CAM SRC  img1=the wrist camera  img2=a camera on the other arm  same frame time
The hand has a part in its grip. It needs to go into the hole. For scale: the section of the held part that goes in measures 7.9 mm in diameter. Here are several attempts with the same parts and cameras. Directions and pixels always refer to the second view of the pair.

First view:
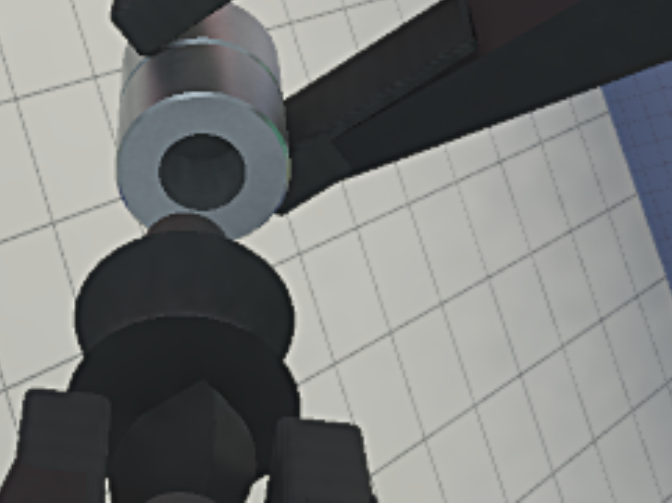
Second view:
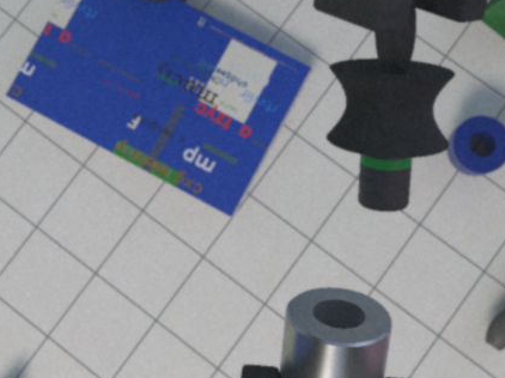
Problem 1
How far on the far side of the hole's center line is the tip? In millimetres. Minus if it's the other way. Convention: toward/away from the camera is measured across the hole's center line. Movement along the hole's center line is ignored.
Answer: -1
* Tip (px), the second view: [383, 203]
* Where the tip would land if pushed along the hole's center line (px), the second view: [366, 320]

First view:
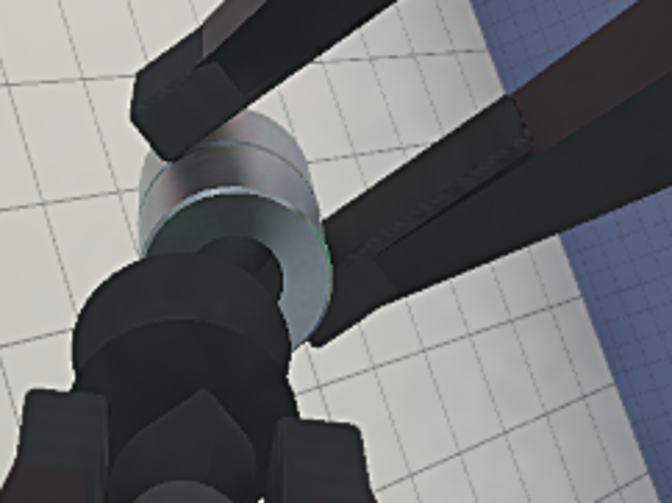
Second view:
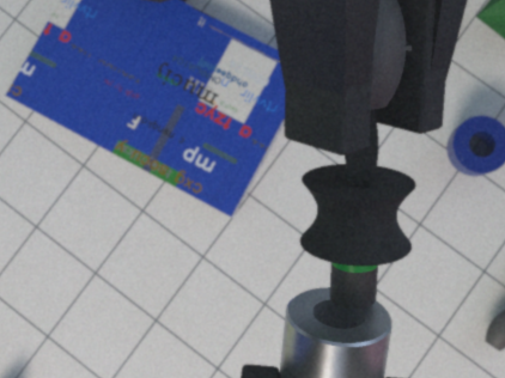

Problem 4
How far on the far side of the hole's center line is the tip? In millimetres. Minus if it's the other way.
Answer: 4
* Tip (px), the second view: [352, 298]
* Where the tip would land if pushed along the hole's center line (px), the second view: [352, 301]

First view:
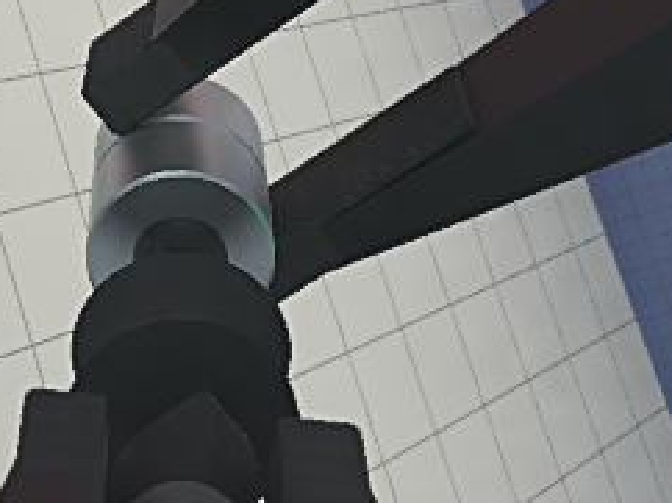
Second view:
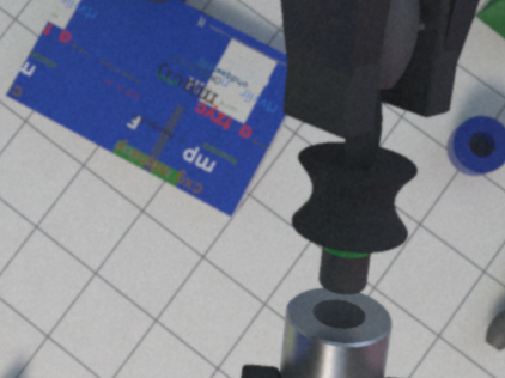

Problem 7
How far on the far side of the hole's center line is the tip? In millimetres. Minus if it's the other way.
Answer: 0
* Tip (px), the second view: [342, 282]
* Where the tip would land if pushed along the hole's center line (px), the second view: [338, 313]
